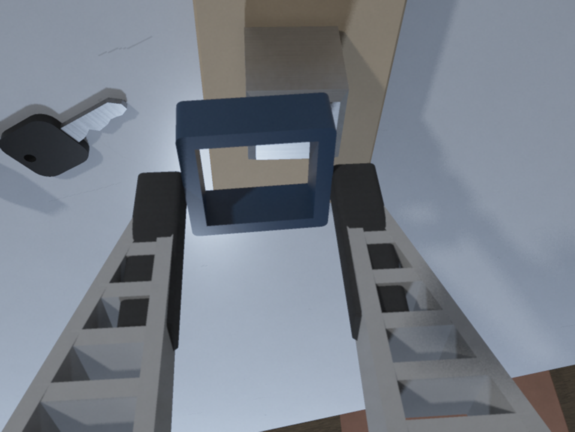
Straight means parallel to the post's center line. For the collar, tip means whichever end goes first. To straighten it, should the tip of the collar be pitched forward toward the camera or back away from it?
The tip should be pitched forward toward the camera.
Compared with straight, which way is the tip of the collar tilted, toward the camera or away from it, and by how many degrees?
Away from the camera, 3°
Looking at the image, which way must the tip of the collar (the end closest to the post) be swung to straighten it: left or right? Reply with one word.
right
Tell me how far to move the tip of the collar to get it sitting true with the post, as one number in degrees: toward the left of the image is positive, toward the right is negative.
-2°
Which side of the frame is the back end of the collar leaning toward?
Right
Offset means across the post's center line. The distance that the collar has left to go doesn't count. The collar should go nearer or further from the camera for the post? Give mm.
Further, 5 mm.
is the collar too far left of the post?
yes
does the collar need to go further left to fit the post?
no
